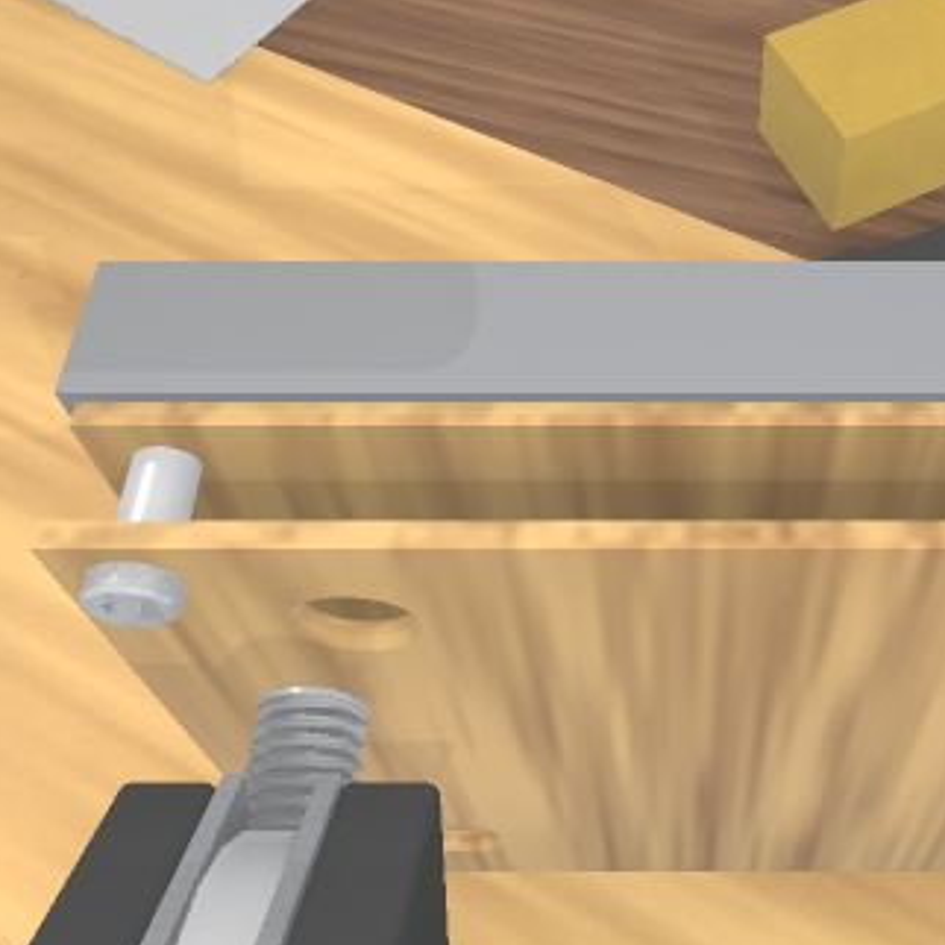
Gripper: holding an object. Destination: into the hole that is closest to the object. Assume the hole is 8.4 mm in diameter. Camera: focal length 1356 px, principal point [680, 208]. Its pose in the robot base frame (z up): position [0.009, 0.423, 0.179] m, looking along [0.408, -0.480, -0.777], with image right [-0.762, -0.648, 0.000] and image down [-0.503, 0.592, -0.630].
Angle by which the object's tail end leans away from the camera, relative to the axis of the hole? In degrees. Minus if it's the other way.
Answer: 0.0
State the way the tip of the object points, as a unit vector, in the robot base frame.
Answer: [0.65, -0.76, 0.00]
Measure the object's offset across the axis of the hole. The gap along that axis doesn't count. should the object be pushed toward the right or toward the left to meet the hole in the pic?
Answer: toward the right
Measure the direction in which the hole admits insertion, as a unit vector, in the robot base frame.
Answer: [0.65, -0.76, 0.00]
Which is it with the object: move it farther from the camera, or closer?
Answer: Move it farther from the camera, 1.2 mm.
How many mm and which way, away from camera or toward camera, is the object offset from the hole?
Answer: 1.2 mm toward the camera.
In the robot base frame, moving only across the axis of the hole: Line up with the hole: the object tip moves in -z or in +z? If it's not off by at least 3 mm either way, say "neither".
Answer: neither
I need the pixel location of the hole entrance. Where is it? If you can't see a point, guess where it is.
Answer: [355, 624]
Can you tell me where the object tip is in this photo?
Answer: [315, 704]
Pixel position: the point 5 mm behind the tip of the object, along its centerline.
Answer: [303, 777]
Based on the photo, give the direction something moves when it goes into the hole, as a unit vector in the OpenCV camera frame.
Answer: [0.00, -0.78, 0.63]
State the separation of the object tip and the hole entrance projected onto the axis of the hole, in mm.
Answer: 6.4 mm
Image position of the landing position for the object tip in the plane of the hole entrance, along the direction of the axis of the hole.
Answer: [330, 616]
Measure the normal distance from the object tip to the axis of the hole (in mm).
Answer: 2.3 mm
